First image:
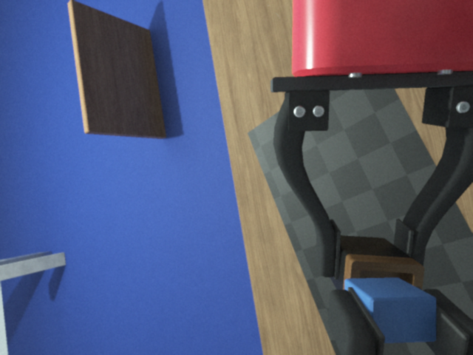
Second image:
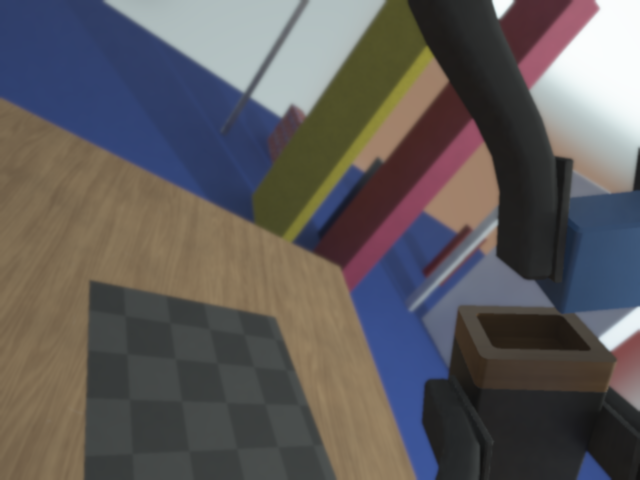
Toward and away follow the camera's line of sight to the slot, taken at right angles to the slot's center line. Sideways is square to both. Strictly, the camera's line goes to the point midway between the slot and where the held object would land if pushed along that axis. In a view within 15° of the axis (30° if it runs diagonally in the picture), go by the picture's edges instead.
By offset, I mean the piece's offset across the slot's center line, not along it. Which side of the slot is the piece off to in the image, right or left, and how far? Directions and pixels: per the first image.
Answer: Left, 6.5 mm

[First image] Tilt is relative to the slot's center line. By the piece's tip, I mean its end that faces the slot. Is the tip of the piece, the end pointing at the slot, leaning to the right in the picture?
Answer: No

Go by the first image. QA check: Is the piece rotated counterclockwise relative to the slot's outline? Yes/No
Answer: Yes

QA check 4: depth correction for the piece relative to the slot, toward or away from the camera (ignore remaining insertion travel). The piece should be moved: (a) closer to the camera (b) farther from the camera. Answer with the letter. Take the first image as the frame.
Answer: b
